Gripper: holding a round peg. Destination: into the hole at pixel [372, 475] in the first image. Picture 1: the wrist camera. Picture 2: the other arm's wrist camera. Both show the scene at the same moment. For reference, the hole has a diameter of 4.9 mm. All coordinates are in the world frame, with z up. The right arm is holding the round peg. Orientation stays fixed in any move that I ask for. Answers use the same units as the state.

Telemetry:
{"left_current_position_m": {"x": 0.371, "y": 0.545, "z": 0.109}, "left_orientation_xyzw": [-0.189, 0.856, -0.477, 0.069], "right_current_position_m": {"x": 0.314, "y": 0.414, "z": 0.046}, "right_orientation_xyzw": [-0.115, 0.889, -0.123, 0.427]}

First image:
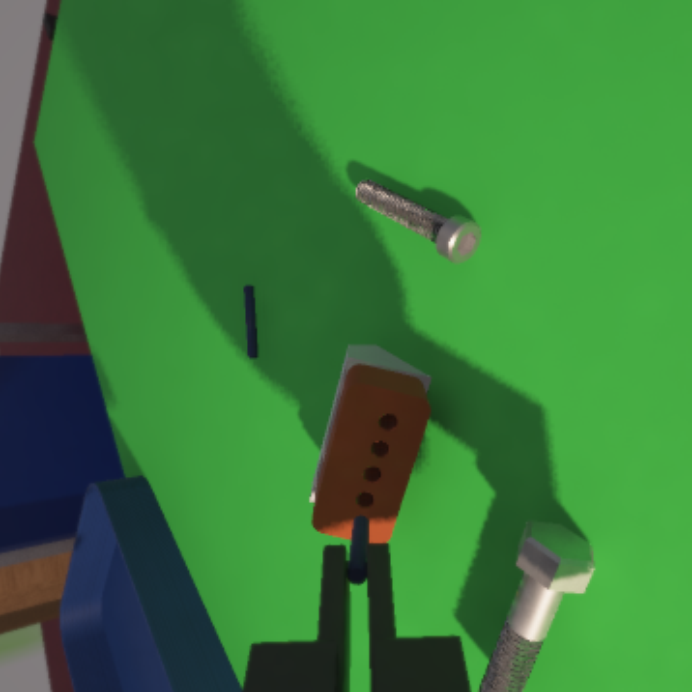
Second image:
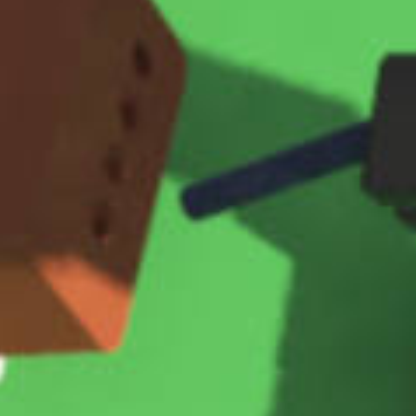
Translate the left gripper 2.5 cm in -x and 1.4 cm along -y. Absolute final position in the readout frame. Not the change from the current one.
{"x": 0.346, "y": 0.531, "z": 0.109}
